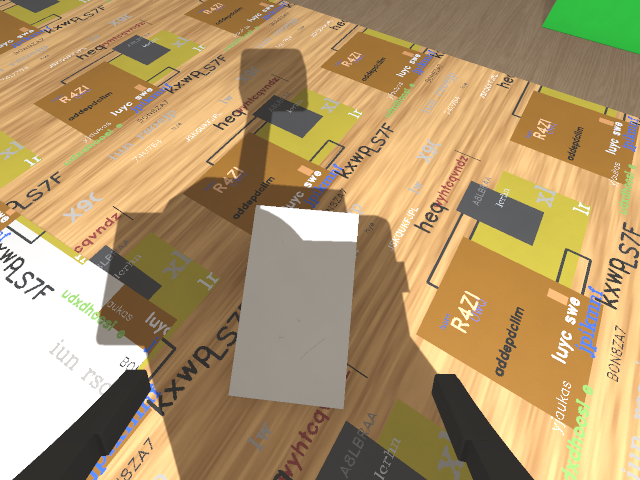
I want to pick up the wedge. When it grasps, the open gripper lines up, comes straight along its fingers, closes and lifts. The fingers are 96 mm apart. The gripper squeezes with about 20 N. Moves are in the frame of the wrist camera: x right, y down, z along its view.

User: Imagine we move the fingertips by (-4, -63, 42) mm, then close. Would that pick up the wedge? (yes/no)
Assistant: no

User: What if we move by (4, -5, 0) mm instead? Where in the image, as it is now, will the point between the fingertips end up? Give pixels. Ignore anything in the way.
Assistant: (302, 367)

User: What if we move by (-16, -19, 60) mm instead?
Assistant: (271, 294)

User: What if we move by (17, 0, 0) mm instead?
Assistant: (340, 381)

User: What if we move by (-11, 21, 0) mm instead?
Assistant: (259, 444)
